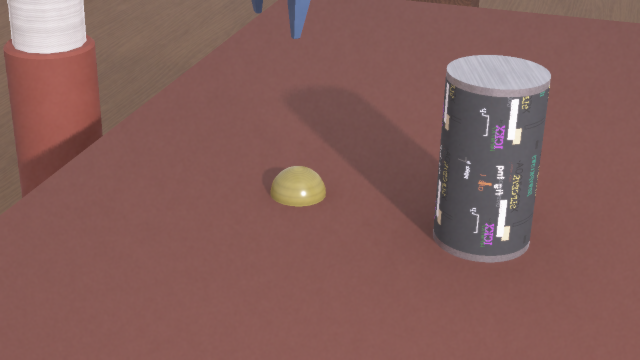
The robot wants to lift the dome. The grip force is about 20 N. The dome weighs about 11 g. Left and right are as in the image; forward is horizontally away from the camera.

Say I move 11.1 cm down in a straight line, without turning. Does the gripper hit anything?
No
